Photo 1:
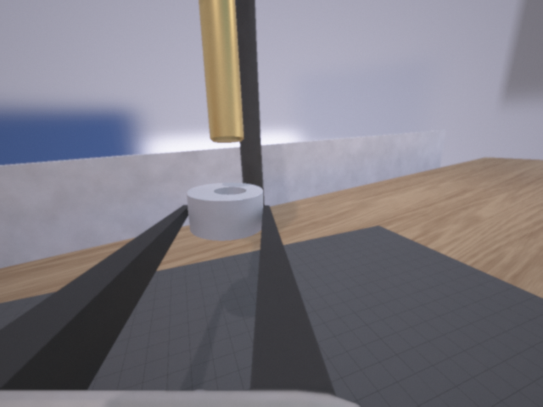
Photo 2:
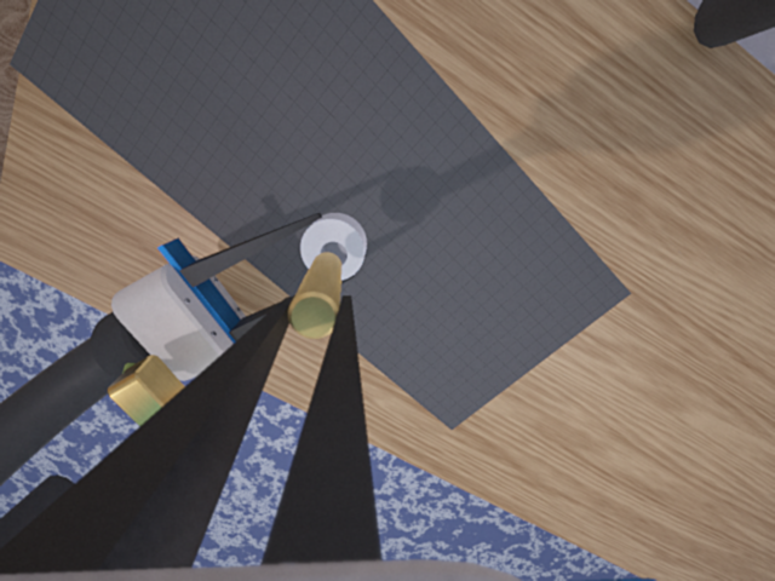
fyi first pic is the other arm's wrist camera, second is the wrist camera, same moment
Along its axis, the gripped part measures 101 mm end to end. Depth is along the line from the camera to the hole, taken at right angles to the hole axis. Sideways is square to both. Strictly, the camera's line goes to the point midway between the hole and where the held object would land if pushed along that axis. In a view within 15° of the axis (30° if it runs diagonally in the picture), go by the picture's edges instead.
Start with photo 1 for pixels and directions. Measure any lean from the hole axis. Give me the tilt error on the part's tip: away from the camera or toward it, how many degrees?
Toward the camera, 10°
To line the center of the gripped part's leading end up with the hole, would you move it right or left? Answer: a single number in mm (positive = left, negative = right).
-1
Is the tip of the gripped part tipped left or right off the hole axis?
right
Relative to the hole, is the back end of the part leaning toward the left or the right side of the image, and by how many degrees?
Toward the left side, 2 degrees
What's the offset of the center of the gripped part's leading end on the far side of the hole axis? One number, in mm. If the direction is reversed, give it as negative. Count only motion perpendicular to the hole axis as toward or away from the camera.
+1
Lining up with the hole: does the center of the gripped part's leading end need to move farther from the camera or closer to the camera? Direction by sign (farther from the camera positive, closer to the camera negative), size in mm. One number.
-1
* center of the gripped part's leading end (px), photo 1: (227, 141)
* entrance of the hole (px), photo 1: (230, 190)
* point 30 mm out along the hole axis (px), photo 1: (228, 141)
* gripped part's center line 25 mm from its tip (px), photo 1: (223, 97)
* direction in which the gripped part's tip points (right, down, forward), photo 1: [0.05, 0.99, 0.14]
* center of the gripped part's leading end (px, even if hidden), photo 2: (327, 266)
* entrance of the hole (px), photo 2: (333, 255)
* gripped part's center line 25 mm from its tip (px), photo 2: (324, 275)
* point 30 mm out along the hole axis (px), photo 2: (326, 268)
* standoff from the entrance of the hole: 30 mm
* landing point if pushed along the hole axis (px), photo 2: (334, 253)
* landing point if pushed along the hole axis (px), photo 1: (229, 190)
